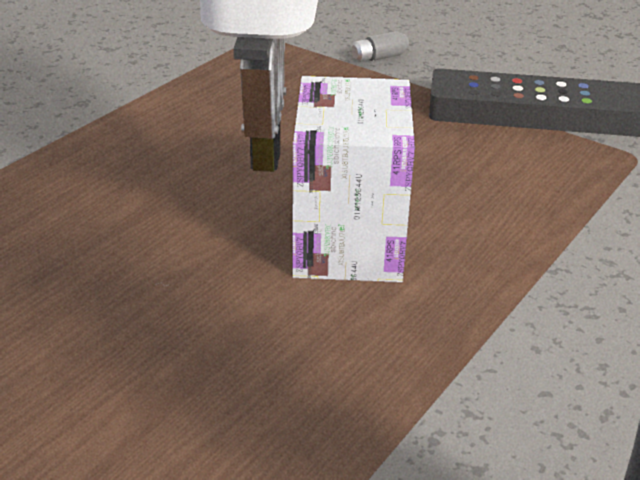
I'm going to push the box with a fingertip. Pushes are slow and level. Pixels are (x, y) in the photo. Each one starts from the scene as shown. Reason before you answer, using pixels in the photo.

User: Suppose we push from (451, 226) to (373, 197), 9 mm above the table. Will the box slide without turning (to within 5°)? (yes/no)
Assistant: Center of mass: (351, 177)
Looking along the push, its line passes 36 mm right of the center of mass.
Pushing on the right turns it counterclockwise.
Answer: no

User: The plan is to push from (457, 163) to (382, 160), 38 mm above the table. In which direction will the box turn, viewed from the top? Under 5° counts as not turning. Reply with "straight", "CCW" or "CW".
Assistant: Center of mass: (351, 177)
Looking along the push, its line passes 29 mm right of the center of mass.
Pushing on the right turns it counterclockwise.
Answer: CCW
